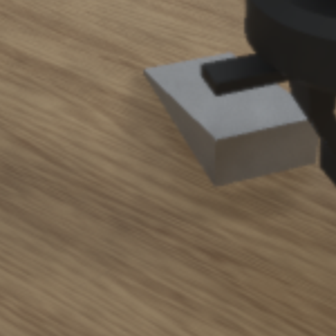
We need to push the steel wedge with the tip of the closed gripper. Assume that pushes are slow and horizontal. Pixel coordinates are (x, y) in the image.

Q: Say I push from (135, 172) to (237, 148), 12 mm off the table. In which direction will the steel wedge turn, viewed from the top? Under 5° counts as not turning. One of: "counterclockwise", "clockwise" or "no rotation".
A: counterclockwise
